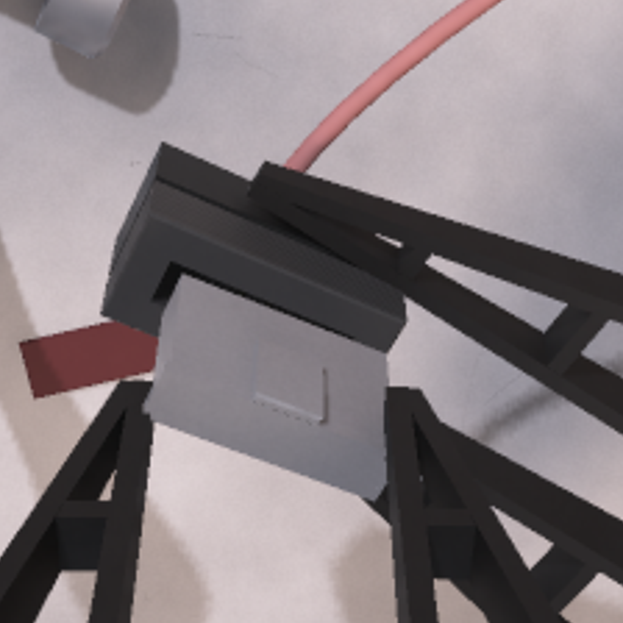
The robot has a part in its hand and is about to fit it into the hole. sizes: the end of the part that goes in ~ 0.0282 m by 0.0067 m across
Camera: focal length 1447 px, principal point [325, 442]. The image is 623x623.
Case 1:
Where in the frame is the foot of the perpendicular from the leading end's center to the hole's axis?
[250, 397]
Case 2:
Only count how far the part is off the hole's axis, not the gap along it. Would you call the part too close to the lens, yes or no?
Yes
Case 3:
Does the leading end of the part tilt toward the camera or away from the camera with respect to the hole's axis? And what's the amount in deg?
0.0°
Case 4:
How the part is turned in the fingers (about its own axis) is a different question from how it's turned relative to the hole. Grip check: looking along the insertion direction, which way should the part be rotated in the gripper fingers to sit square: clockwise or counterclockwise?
Counterclockwise
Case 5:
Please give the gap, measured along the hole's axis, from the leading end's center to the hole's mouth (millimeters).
19.1 mm
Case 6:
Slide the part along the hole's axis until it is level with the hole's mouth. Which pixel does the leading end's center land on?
[277, 259]
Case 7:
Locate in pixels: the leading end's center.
[275, 333]
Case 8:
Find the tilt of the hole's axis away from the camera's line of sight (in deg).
32.0°
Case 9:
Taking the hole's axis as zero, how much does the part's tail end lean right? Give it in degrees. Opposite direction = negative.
0.0
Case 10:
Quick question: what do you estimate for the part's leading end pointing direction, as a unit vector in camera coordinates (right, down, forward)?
[-0.02, -0.60, 0.80]
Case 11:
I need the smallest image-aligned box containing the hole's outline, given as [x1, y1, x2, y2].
[150, 260, 356, 376]
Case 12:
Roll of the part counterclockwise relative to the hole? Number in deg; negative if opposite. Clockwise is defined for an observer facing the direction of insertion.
1.3
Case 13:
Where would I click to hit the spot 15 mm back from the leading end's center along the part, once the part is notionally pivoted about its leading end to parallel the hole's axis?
[274, 401]
